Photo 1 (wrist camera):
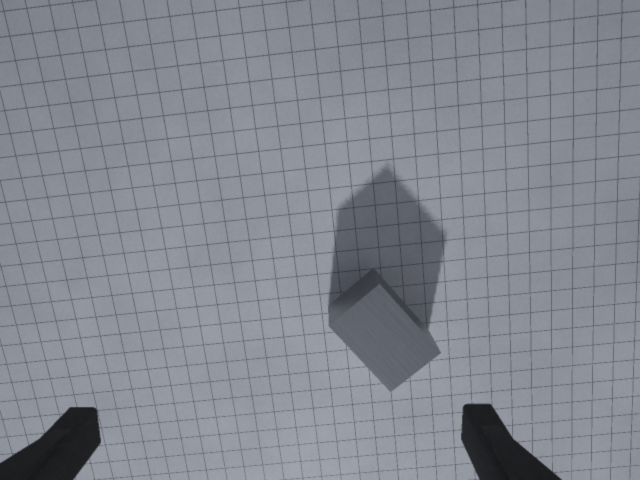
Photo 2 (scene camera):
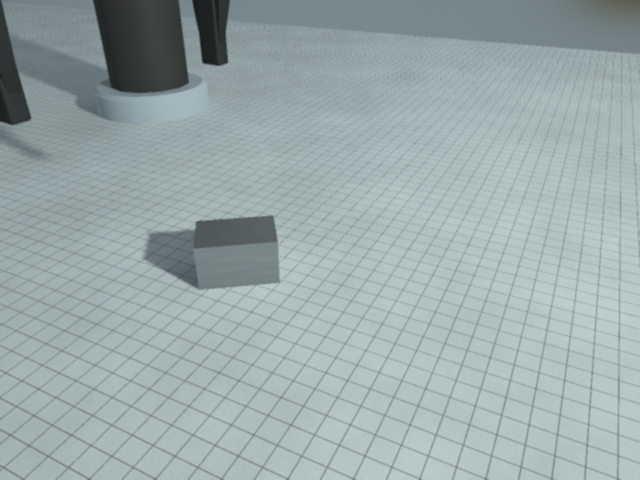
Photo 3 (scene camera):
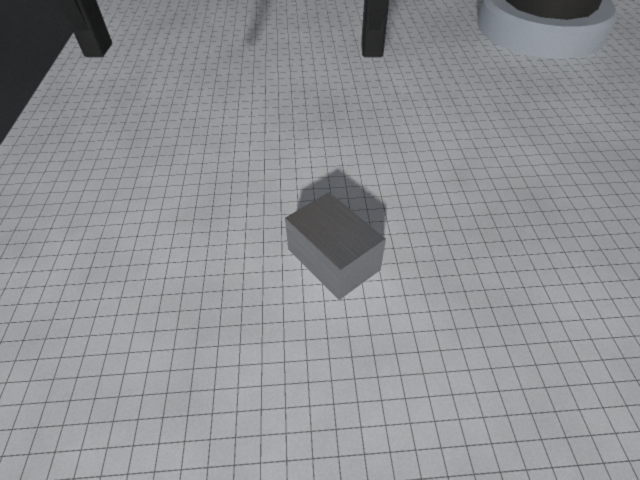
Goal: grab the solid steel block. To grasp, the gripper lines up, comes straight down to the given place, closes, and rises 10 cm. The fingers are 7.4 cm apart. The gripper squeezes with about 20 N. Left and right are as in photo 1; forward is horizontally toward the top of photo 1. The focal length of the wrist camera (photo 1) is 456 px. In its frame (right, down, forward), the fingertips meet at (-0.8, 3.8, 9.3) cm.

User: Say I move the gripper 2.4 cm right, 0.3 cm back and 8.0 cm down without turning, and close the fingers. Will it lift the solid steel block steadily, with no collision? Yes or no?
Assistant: Yes
